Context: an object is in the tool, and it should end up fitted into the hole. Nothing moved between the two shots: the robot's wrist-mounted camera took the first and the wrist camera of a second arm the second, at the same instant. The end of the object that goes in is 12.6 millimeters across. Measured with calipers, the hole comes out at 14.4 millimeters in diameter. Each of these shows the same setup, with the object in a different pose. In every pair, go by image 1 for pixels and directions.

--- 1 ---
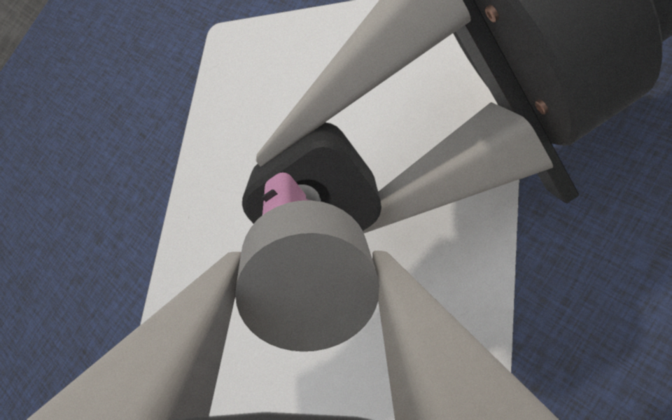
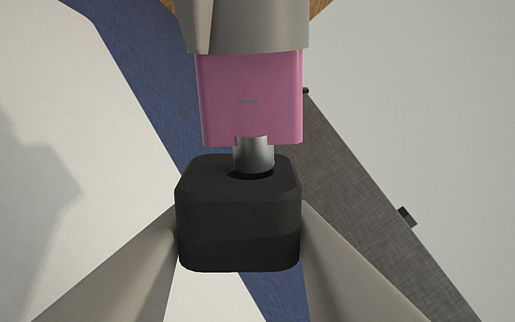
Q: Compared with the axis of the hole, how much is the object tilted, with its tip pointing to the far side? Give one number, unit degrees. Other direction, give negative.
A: 0
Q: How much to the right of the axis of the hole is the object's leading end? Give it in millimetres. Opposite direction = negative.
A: -2.3
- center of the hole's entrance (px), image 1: (308, 200)
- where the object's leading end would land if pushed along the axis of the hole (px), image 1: (301, 200)

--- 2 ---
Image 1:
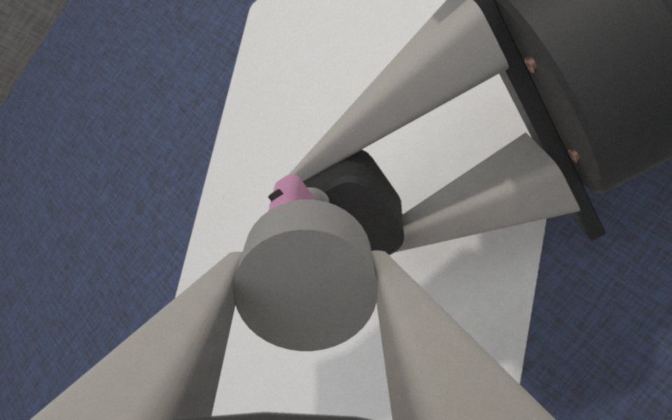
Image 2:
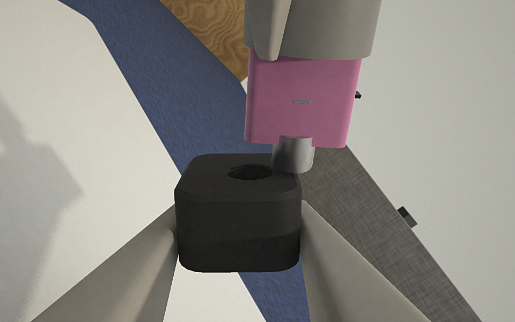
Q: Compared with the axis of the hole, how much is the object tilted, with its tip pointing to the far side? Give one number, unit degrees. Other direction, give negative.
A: 9
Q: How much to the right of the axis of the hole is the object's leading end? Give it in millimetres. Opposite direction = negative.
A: -8.9
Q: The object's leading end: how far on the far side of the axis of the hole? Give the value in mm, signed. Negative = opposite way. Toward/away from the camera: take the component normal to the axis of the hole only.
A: -9.2
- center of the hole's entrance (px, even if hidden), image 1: (333, 228)
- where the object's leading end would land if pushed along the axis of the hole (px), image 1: (311, 201)

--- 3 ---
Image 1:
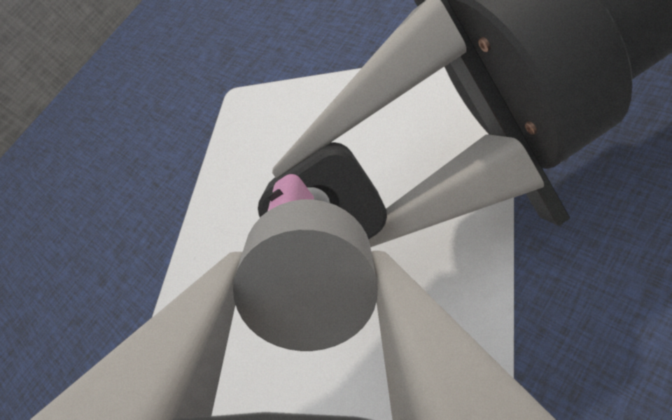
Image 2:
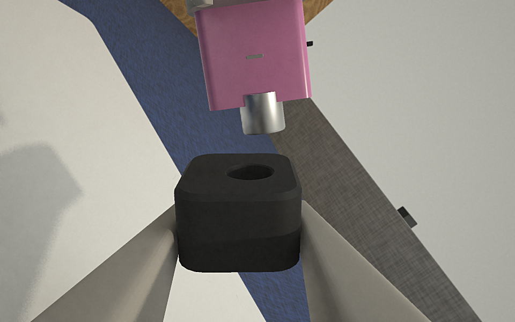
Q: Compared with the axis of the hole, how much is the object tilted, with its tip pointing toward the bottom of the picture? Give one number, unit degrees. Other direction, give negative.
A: -9
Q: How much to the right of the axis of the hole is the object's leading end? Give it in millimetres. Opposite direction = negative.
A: -2.7
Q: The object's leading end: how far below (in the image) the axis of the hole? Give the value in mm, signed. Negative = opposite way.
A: -3.6
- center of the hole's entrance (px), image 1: (319, 205)
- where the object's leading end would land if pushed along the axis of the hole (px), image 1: (311, 195)

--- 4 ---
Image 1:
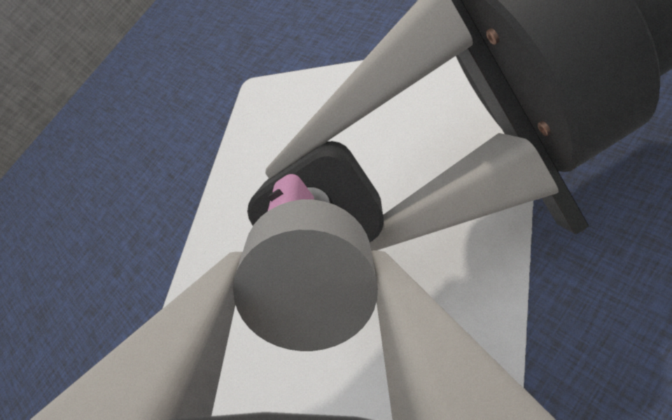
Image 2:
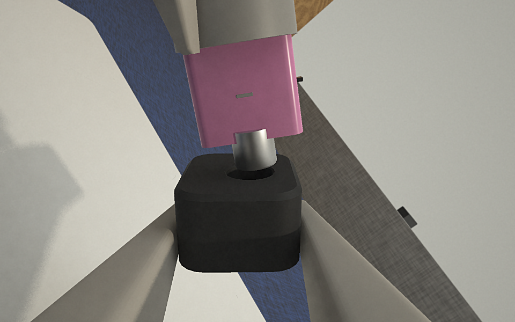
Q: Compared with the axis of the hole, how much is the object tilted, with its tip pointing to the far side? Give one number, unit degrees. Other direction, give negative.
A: -6
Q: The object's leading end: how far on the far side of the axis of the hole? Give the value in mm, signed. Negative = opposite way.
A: -2.5
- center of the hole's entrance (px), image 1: (311, 209)
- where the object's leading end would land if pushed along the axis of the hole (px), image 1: (311, 202)

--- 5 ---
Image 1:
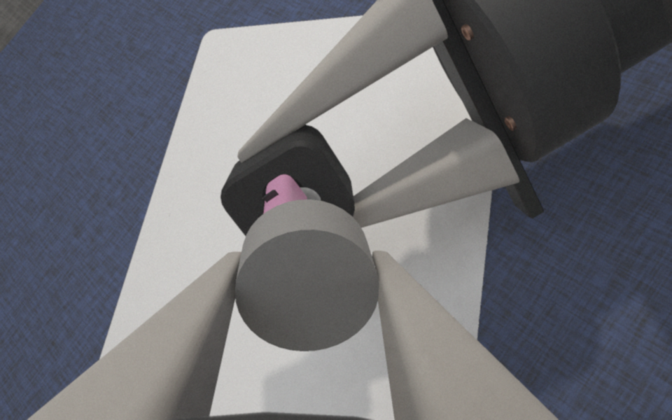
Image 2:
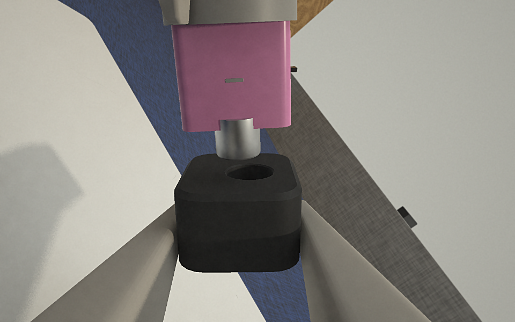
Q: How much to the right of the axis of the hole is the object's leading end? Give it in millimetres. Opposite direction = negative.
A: 6.2
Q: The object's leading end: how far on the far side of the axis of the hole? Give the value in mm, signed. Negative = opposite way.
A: -1.4
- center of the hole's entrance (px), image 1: (284, 197)
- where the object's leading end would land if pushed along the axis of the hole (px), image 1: (303, 196)
